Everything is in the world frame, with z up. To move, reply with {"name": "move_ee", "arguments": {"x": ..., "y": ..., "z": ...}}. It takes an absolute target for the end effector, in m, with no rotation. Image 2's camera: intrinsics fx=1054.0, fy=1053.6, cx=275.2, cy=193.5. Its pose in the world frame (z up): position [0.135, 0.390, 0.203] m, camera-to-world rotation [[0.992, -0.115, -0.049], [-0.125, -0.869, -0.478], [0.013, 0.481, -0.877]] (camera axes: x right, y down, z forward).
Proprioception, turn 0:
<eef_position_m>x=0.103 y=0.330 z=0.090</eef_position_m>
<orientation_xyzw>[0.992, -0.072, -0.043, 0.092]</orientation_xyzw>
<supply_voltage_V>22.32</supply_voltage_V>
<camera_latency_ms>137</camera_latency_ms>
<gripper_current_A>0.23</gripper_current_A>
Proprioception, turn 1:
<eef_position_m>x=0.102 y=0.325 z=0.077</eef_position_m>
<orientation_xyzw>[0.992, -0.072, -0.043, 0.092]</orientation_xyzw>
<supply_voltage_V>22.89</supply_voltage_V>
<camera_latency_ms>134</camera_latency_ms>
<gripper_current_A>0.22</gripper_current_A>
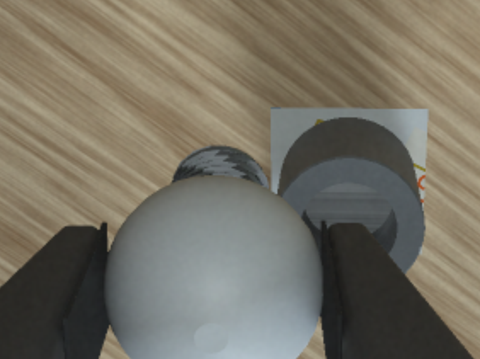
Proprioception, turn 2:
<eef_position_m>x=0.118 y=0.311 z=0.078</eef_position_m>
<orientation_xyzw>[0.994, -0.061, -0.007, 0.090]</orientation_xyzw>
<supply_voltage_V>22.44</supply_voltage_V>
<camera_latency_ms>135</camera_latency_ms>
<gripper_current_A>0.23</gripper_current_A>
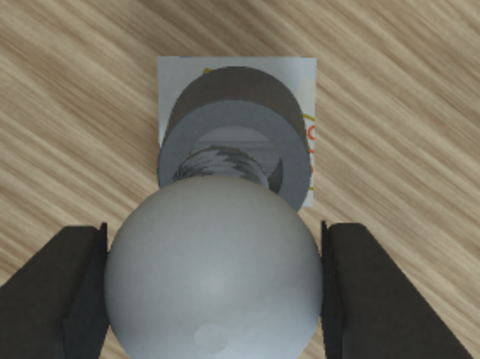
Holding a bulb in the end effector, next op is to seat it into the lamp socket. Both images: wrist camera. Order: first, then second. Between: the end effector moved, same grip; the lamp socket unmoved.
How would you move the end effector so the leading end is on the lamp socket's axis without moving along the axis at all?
{"name": "move_ee", "arguments": {"x": 0.120, "y": 0.308, "z": 0.078}}
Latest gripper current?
0.23 A
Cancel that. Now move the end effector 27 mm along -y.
{"name": "move_ee", "arguments": {"x": 0.118, "y": 0.284, "z": 0.078}}
